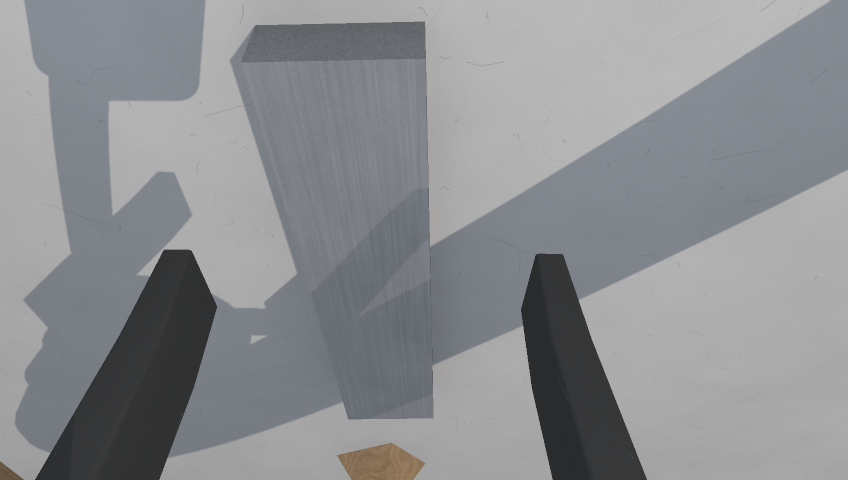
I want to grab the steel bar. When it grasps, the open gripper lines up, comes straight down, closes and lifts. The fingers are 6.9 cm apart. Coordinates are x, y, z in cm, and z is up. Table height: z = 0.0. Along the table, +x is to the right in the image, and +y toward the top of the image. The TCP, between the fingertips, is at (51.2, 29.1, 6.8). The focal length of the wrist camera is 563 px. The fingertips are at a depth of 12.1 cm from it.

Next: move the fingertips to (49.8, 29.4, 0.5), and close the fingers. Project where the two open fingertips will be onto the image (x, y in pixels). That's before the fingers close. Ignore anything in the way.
(208, 92) and (453, 96)

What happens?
It swings in the fingers, since they grip too far from its center of mass.

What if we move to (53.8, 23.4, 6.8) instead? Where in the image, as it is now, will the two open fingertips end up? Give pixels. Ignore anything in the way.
(352, 397) and (588, 399)

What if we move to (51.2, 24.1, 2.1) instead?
(284, 256) and (490, 258)

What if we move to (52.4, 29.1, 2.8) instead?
(290, 156) and (554, 160)

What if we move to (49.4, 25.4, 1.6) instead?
(222, 219) and (435, 222)

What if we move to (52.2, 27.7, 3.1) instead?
(289, 201) and (538, 204)

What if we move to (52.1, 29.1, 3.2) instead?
(277, 166) and (546, 170)

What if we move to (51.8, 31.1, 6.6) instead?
(207, 208) and (571, 213)

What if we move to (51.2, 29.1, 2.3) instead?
(248, 144) and (507, 148)
